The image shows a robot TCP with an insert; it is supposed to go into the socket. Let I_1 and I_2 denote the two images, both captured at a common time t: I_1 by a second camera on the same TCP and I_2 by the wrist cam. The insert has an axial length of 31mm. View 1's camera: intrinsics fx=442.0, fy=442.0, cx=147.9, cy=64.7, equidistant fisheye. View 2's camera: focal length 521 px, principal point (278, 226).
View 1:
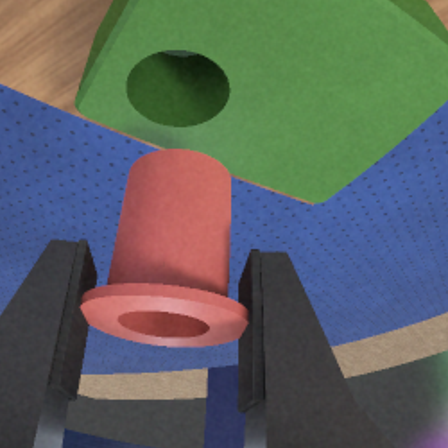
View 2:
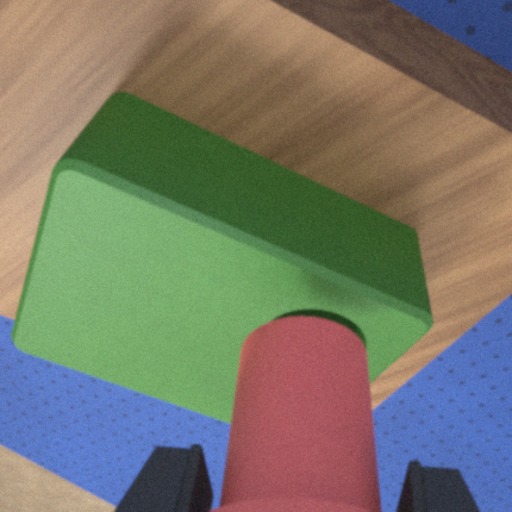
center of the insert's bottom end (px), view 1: (179, 181)
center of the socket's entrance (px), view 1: (177, 91)
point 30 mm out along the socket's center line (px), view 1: (169, 215)
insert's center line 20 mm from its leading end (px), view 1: (170, 268)
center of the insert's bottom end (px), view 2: (303, 358)
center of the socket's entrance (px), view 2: (313, 345)
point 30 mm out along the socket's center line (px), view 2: (305, 494)
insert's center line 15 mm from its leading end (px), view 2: (301, 442)
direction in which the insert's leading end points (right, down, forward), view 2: [0.06, -0.63, 0.78]
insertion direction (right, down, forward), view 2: [0.09, -0.63, 0.77]
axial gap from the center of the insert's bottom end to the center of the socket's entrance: 13 mm
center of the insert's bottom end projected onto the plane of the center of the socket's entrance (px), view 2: (307, 300)
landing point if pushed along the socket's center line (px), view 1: (182, 134)
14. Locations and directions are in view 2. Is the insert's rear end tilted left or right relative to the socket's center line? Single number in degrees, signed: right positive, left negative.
2
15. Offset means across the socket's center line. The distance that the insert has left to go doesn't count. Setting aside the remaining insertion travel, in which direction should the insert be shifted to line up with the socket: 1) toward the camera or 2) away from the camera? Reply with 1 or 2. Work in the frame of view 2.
2
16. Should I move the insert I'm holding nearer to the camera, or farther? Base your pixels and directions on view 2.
I should move it farther.
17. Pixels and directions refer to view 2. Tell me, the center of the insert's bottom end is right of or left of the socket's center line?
left
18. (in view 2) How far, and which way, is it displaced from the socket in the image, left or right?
2 mm left
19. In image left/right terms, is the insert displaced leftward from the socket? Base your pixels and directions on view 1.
No
